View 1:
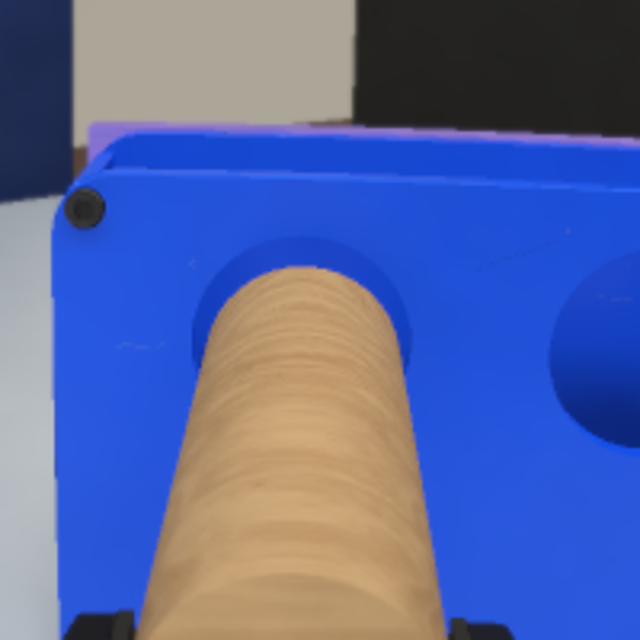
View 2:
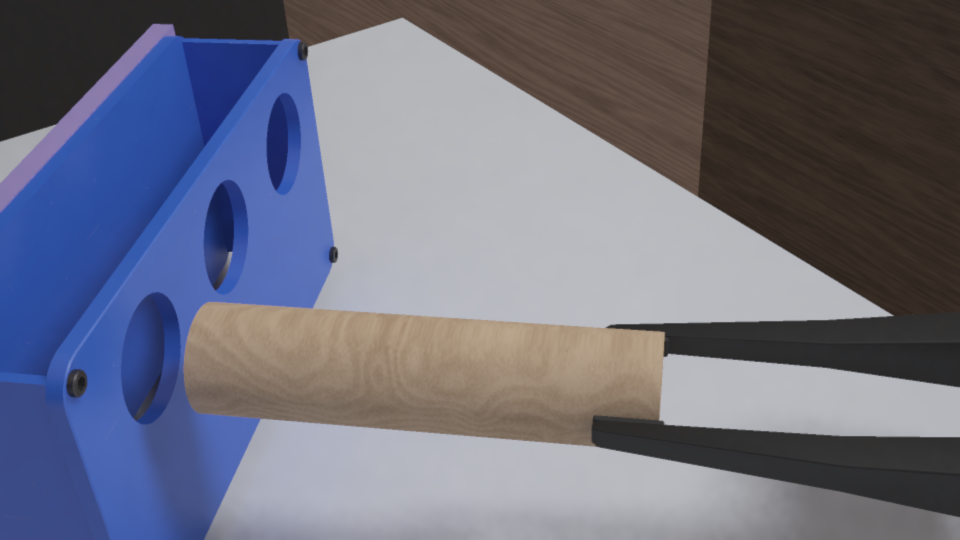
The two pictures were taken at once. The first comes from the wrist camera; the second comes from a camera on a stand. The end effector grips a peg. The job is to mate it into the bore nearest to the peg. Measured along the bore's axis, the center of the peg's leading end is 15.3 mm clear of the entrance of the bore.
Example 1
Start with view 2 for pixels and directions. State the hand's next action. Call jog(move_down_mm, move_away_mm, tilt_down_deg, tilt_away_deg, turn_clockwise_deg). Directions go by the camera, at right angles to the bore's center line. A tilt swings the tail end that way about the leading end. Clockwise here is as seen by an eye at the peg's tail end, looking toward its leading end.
jog(1.2, 0.6, 0, 0, 0)
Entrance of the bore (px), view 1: [301, 343]
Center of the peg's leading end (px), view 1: [302, 361]
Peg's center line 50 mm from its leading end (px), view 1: [298, 472]
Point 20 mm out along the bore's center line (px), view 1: [299, 378]
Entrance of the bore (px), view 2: [152, 358]
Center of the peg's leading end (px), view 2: [207, 357]
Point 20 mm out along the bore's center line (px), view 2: [224, 363]
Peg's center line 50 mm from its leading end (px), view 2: [394, 371]
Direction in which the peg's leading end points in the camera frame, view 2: [-0.98, -0.06, 0.17]
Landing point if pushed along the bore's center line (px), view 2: [152, 353]
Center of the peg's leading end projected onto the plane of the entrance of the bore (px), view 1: [303, 335]
